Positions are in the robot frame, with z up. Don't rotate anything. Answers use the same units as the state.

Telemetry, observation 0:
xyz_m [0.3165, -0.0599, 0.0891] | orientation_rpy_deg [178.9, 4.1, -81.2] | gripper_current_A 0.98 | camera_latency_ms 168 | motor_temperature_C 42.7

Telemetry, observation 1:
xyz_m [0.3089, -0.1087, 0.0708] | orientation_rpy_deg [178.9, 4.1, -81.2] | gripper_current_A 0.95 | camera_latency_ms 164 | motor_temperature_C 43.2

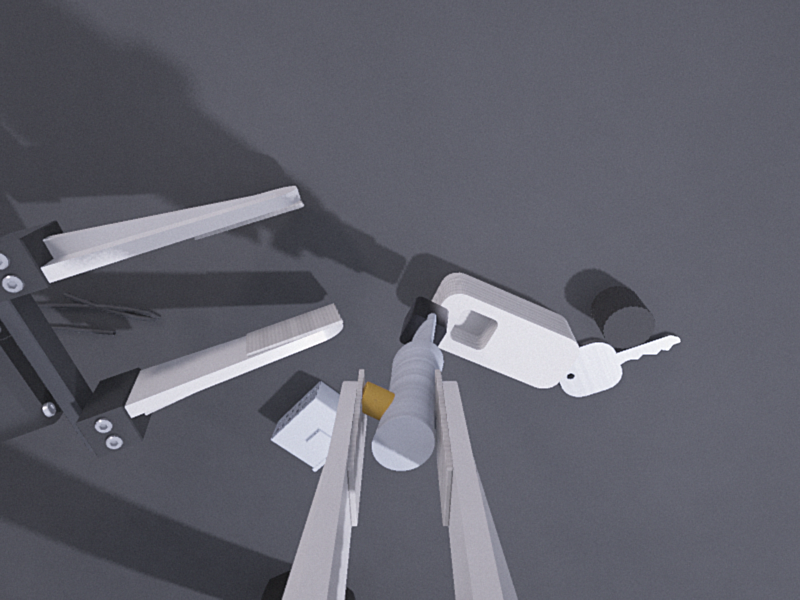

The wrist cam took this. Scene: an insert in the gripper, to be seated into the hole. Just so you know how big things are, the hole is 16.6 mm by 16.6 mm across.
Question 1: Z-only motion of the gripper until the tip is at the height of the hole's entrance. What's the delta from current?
[0.0000, 0.0000, -0.0034]
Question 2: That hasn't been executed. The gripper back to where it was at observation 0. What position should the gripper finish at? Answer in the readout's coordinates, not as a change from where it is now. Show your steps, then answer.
Now at [0.3089, -0.1087, 0.0708]
Move by [0.0076, 0.0488, 0.0183]
x: 0.3089 + 0.0076 = 0.3165
y: -0.1087 + 0.0488 = -0.0599
z: 0.0708 + 0.0183 = 0.0891
Answer: [0.3165, -0.0599, 0.0891]
